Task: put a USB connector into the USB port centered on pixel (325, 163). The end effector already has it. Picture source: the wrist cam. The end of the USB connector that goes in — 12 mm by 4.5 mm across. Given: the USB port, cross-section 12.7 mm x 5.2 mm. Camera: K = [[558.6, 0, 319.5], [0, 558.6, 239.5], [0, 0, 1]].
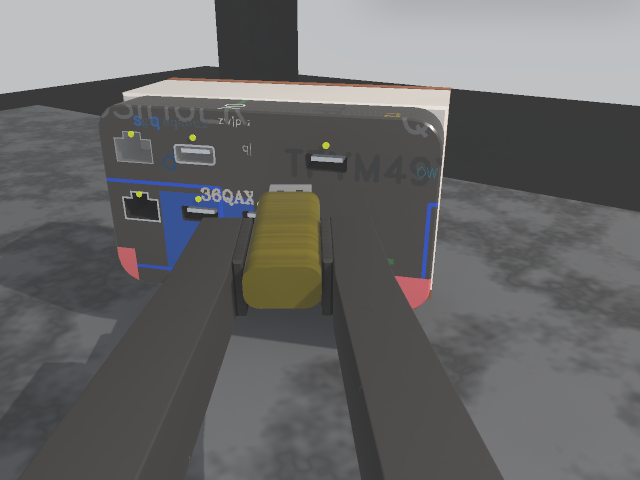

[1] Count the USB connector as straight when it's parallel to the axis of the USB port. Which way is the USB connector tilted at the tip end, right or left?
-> Left
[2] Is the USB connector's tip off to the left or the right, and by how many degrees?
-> The left, 13.6°
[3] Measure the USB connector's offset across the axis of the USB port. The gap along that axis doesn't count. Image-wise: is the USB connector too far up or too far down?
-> Too far down
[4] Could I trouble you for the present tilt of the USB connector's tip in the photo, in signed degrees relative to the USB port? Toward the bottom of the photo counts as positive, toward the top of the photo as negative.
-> -3.0°
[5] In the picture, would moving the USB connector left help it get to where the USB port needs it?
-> No
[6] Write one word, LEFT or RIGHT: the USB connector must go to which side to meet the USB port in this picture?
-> RIGHT
